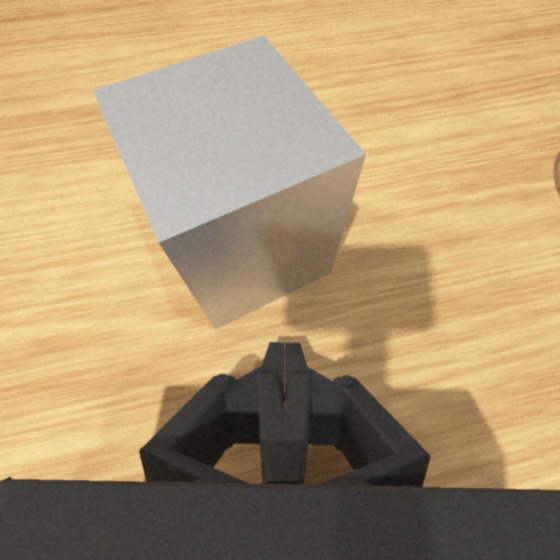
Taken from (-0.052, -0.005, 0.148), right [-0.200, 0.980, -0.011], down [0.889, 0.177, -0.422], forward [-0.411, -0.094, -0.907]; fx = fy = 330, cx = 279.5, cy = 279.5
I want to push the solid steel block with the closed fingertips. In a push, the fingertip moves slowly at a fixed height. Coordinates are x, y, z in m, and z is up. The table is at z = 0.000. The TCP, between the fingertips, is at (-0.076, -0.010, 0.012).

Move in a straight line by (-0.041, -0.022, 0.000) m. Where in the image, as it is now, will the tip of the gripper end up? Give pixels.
(254, 268)

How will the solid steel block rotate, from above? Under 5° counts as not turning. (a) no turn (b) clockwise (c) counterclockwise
a

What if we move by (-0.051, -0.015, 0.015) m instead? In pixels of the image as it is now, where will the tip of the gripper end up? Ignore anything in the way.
(273, 235)
